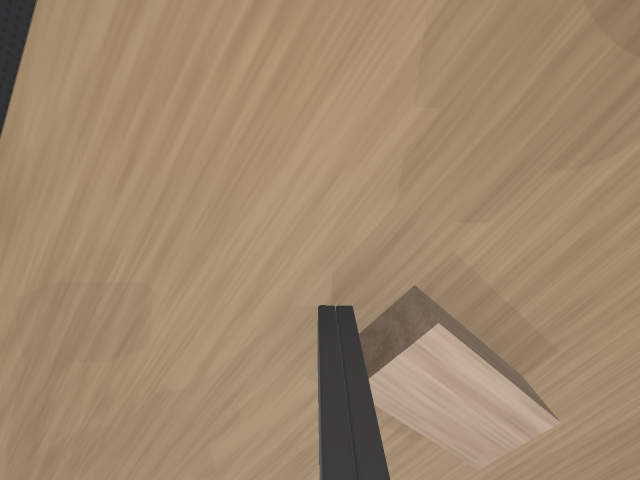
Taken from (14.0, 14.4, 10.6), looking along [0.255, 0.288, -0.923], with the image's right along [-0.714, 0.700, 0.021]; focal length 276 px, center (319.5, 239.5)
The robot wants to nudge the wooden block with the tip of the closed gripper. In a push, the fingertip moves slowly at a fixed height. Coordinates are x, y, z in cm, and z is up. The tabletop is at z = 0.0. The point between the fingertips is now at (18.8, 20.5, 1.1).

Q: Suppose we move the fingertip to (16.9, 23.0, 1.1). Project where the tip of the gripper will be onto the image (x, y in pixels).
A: (404, 329)

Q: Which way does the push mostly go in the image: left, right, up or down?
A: right

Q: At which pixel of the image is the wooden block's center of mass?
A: (448, 381)

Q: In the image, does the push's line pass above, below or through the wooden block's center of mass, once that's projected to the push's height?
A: Above it

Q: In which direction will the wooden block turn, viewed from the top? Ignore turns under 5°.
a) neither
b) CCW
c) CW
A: c
